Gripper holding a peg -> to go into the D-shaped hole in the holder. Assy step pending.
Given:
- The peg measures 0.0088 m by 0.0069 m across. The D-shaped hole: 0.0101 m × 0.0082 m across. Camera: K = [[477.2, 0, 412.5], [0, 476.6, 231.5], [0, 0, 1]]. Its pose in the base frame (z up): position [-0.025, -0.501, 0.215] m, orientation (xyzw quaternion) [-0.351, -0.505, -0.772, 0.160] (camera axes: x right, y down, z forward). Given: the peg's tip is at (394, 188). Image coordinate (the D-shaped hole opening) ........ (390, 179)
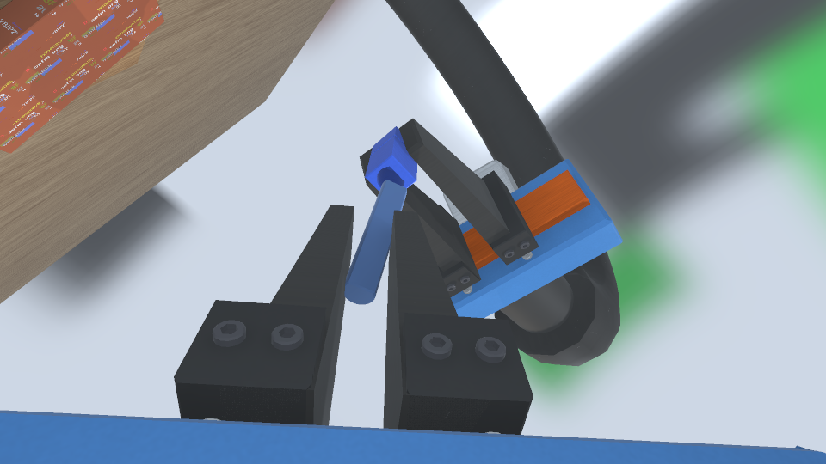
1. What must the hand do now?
Swing the peg's tail end 6.8° right and 7.6° towards the camera, pivoting on its leading end. Roll it 24.4° clockwise, as seen from its tail end. Move the peg 2 mm left and 1 mm away from the camera. Then guide it straight in.

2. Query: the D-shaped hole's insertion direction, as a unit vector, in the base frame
[0.00, 0.99, -0.12]

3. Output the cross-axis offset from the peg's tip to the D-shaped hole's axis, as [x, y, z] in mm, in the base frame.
[1.9, -0.1, -0.7]

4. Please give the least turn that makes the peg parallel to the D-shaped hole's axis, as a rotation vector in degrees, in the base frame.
[-1, -1, -10]

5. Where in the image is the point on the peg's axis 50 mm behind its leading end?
(358, 293)

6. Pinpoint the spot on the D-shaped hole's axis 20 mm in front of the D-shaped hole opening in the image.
(387, 205)

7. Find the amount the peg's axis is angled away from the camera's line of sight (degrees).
34.4°

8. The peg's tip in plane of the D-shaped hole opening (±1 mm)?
No

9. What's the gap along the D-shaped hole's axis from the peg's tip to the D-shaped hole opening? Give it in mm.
9 mm

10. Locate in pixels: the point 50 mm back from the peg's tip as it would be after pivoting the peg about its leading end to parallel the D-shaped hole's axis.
(383, 277)

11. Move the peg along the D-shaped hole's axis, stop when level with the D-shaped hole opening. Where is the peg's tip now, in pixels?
(395, 177)
